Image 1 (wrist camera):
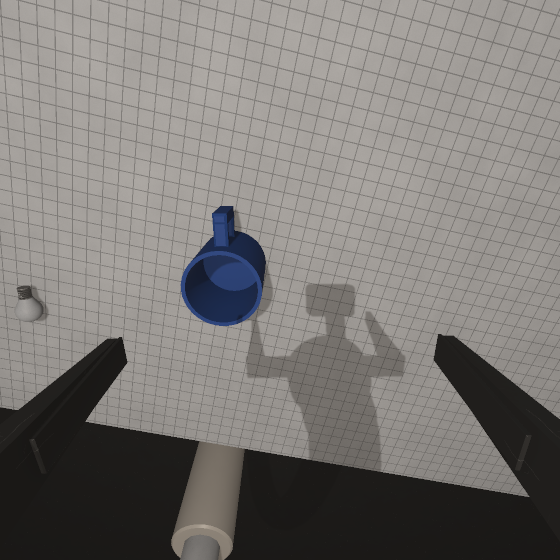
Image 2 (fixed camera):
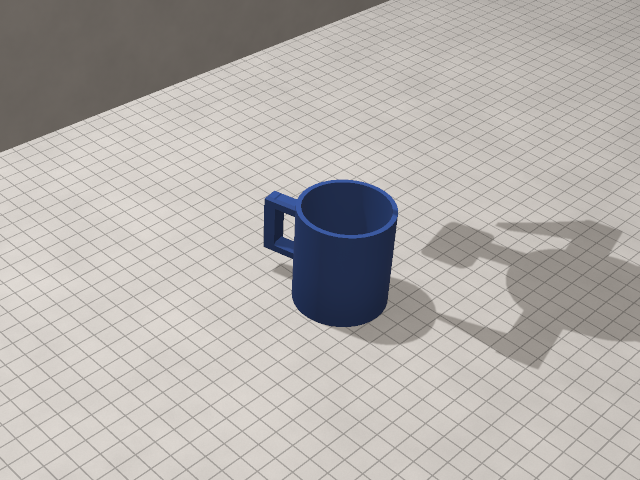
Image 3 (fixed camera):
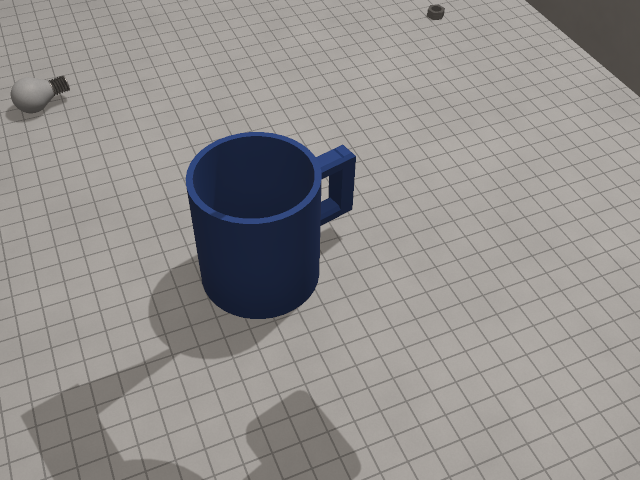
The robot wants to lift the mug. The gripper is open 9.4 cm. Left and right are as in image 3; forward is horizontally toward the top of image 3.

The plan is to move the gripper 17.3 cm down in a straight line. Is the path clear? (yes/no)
yes
